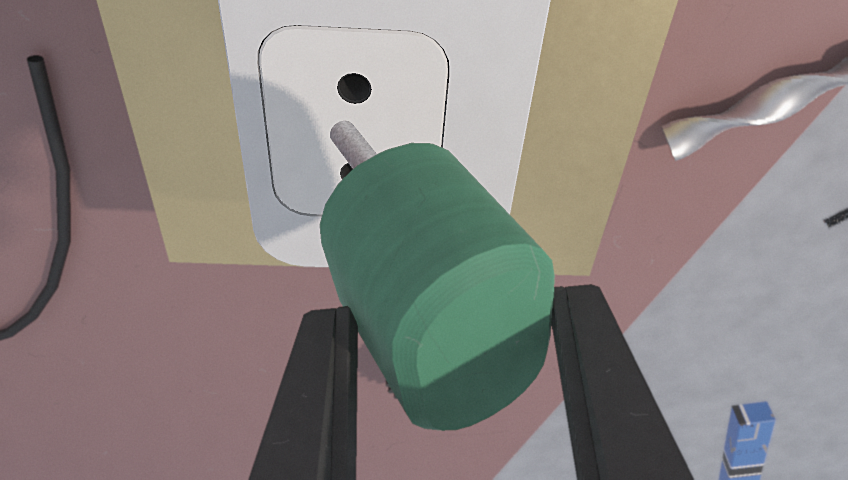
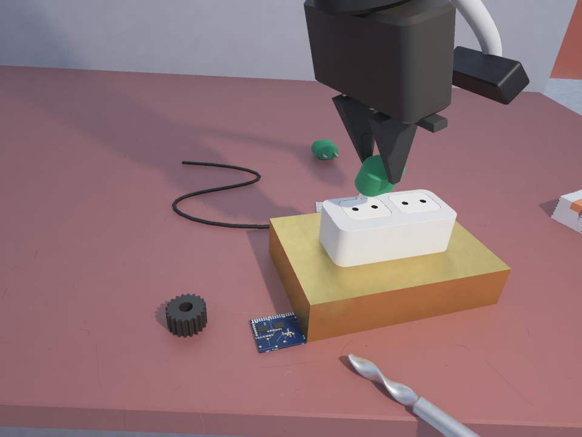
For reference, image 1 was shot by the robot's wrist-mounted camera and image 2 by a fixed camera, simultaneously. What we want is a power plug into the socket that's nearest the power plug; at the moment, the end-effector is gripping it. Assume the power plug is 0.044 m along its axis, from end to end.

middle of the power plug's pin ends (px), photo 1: (351, 174)
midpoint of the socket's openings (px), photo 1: (355, 133)
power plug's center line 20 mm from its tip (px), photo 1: (403, 244)
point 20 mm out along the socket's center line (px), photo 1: (347, 200)
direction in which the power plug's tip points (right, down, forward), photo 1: [-0.47, -0.61, 0.63]
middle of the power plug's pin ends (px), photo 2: (367, 195)
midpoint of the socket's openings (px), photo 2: (364, 208)
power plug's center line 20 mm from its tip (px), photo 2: (374, 182)
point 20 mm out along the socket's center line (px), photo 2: (368, 188)
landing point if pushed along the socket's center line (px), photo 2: (365, 208)
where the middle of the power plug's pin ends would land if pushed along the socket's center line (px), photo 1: (356, 133)
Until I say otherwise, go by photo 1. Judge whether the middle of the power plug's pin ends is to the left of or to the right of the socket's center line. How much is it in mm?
0.2 mm right
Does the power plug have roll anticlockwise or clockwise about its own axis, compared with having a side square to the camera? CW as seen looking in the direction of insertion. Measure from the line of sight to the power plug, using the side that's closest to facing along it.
clockwise
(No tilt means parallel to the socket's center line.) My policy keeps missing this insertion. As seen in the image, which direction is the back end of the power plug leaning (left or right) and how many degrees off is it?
Right, 27 degrees
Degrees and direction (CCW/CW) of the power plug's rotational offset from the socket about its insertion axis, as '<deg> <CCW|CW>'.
10 CCW
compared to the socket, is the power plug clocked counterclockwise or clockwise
counterclockwise
